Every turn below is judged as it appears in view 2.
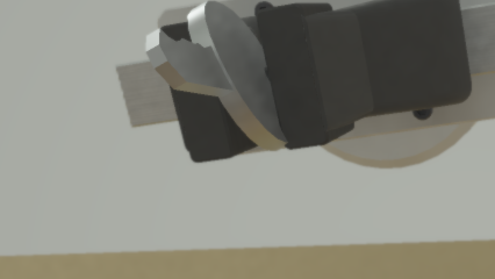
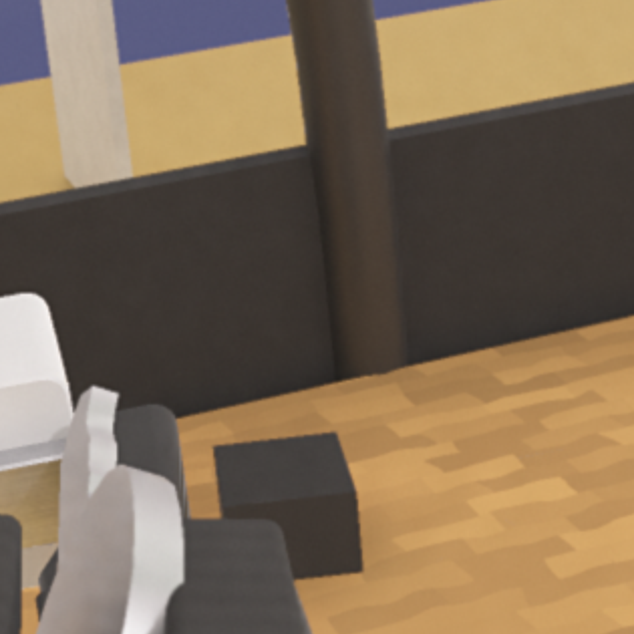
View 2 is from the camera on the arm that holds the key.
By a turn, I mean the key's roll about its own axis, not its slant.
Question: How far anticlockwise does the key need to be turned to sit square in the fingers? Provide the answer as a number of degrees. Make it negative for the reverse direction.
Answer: 19
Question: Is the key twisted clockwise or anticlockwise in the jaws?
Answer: Clockwise
